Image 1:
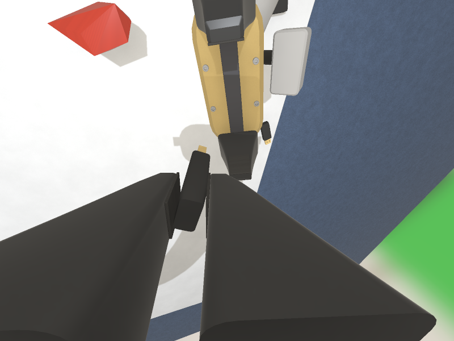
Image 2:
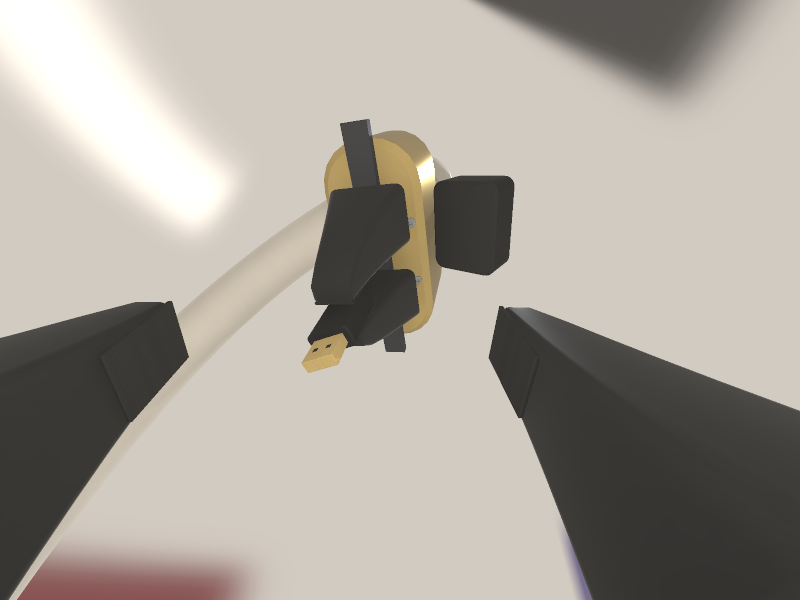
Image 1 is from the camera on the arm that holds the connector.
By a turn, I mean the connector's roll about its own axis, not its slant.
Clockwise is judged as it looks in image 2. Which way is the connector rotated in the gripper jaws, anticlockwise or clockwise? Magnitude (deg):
Anticlockwise, 16.3°
